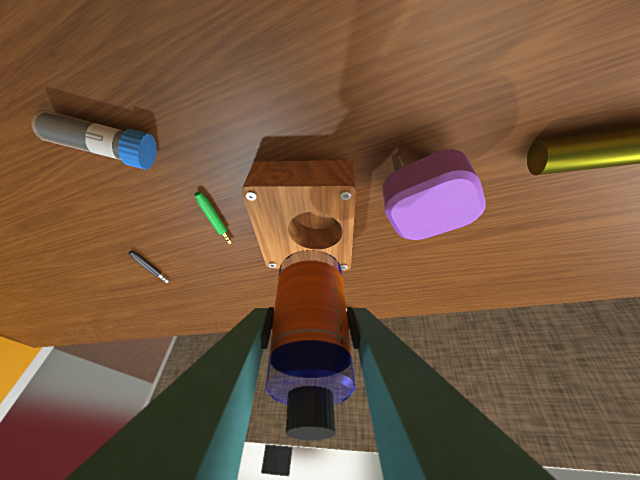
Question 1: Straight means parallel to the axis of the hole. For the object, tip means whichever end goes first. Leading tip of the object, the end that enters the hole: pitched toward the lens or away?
Away
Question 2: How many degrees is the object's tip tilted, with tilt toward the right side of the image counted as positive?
-5°
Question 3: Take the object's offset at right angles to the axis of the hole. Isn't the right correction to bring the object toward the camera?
No
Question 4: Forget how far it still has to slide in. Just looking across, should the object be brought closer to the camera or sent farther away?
farther away
